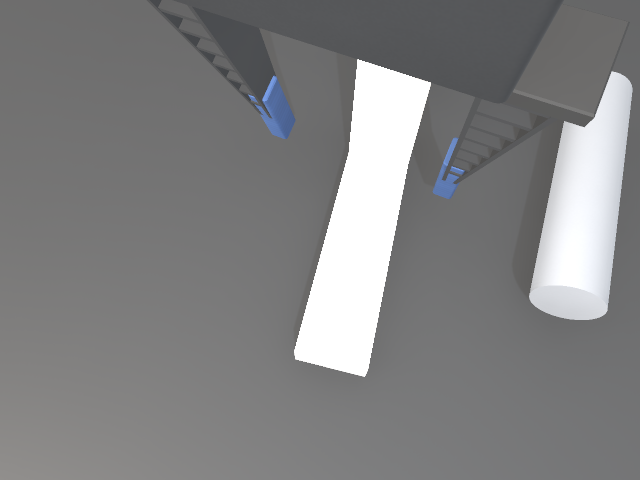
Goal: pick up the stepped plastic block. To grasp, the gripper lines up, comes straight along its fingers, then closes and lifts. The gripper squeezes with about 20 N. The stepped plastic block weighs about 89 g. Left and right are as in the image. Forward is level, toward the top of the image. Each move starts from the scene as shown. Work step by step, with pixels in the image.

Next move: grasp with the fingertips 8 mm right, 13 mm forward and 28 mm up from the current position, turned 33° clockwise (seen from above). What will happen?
Open fingertips: [337, 40] and [438, 146]
Their height above the table: 42 mm
Way in: clear.
The fingers overlap it by 29 mm from their tips.
Width at the pads: 41 mm
Once gripped, the pads press on it about 15° from head-on.
Weight: about 89 g
Center of mass: [378, 153]
The pads can hold that.
Answer: It's held firmly, and lifts cleanly.

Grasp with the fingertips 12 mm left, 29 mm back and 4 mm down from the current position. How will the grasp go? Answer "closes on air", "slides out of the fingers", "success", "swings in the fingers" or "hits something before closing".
Open fingertips: [265, 183] and [415, 242]
Their height above the table: 10 mm
Way in: clear.
The fingers overlap it by 4 mm from their tips.
Width at the pads: 28 mm
Once gripped, the pads press on it head-on.
Weight: about 89 g
Center of mass: [378, 153]
The pads can hold that.
Answer: success

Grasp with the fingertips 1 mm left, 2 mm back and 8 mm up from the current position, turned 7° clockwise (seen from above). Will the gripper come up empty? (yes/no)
Open fingertips: [294, 115] and [436, 182]
Their height above the table: 22 mm
Way in: clear.
The fingers overlap it by 7 mm from their tips.
They meet a corner or a slope.
That's too steep for friction to hold.
Answer: yes

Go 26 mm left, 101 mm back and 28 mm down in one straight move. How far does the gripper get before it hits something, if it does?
Path of the gripper's tip: [361, 154] to [304, 385]
Height above the table: 14 mm to -15 mm
After 46 mm, a finger hits the table at [248, 222].
Answer: About 46 mm

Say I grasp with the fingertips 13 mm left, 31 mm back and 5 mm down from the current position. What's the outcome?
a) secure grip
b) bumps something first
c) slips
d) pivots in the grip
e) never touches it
Open fingertips: [262, 188] and [411, 247]
Their height above the table: 9 mm
Way in: clear.
The fingers overlap it by 5 mm from their tips.
Width at the pads: 28 mm
Once gripped, the pads press on it head-on.
Weight: about 89 g
Center of mass: [378, 153]
The pads can hold that.
Answer: a

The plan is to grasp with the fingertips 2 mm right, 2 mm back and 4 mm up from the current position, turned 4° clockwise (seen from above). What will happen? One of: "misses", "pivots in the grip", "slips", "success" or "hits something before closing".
Open fingertips: [298, 123] and [441, 184]
Their height above the table: 18 mm
Way in: clear.
The fingers overlap it by 11 mm from their tips.
They meet a corner or a slope.
That's too steep for friction to hold.
Answer: slips
